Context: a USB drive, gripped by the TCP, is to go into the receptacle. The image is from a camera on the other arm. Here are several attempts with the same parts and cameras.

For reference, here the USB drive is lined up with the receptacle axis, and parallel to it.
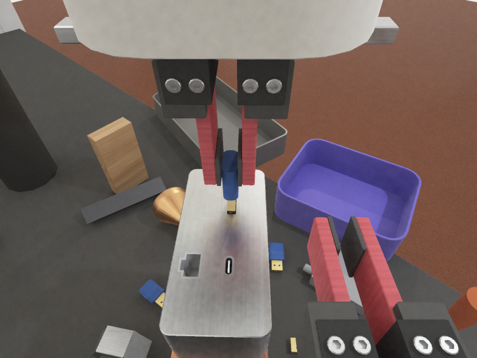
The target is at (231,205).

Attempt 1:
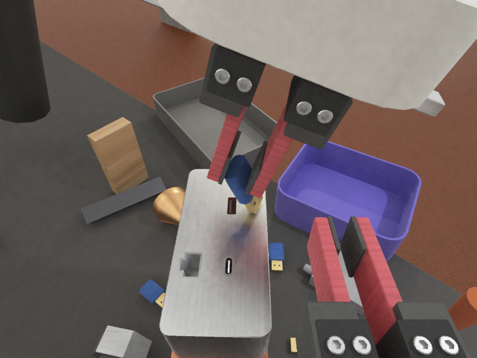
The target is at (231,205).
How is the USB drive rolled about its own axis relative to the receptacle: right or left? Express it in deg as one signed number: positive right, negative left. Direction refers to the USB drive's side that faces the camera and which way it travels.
-23
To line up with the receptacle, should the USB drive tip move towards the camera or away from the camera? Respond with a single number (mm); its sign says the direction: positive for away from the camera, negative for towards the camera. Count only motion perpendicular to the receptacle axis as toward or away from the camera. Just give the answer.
+0.7
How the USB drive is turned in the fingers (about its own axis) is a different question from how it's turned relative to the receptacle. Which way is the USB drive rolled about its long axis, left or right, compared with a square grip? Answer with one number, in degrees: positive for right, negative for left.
-9
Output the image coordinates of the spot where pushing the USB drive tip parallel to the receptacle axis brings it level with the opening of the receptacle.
(256,206)
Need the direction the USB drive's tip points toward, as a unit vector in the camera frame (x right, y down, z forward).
[0.37, 0.65, 0.67]

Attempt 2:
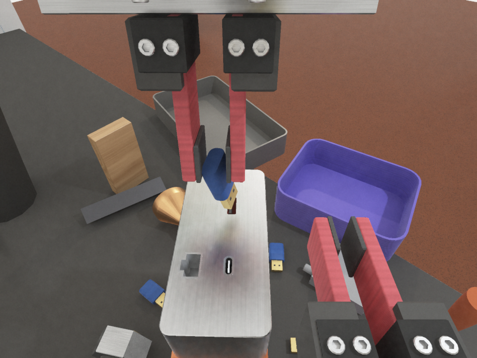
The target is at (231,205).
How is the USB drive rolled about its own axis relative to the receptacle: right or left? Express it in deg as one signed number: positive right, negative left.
-17
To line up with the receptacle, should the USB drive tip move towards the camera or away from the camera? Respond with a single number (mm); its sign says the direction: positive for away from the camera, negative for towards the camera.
+5.1
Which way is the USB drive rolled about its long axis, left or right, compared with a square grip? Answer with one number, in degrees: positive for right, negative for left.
-16
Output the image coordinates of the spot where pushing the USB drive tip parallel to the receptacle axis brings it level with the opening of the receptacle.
(231,212)
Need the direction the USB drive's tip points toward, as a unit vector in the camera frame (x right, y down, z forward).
[0.24, 0.59, 0.77]

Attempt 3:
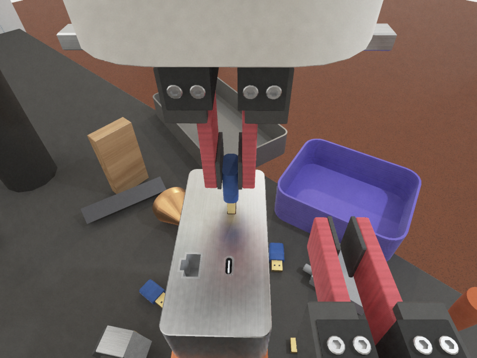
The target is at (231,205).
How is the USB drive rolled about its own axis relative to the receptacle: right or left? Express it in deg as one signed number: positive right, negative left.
0
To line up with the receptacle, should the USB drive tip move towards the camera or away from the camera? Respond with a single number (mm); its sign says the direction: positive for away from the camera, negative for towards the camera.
+0.1
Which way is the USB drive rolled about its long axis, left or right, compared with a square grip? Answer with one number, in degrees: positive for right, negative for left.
0
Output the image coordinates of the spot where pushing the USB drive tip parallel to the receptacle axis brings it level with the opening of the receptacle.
(231,205)
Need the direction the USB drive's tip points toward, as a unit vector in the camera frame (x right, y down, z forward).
[0.00, 0.69, 0.72]
